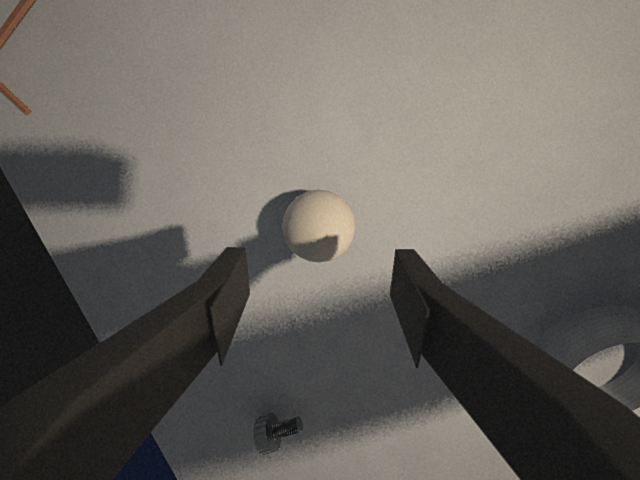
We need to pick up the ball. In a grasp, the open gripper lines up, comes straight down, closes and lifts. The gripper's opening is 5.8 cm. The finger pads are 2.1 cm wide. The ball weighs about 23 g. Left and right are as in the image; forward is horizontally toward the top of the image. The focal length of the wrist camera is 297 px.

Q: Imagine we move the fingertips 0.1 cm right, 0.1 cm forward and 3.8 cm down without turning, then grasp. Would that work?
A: No.

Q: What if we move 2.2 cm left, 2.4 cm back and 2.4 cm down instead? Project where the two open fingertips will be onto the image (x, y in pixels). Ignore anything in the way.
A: [220, 289] and [334, 290]

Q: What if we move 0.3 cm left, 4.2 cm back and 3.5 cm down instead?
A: [263, 305] and [365, 306]
